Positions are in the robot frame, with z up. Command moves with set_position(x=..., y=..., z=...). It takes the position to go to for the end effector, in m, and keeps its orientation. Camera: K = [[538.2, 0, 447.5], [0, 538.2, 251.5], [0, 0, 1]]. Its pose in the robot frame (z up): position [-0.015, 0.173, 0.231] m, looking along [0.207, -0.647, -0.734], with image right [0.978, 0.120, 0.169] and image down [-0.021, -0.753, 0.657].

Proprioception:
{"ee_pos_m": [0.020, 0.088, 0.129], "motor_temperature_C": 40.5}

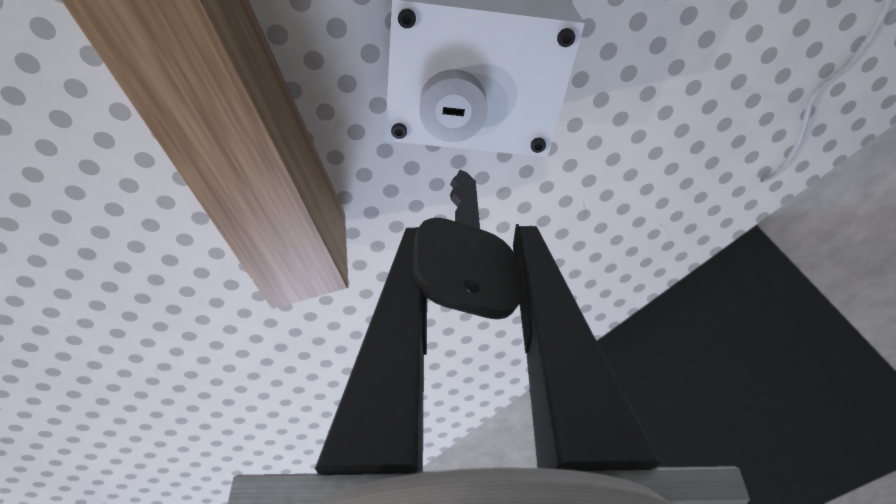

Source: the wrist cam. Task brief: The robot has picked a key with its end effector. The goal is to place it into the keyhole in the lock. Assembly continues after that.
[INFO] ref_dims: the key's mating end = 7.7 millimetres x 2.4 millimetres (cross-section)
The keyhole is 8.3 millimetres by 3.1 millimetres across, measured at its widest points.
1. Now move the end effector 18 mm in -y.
set_position(x=0.020, y=0.070, z=0.129)
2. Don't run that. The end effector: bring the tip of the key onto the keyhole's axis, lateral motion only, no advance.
set_position(x=0.020, y=0.080, z=0.129)
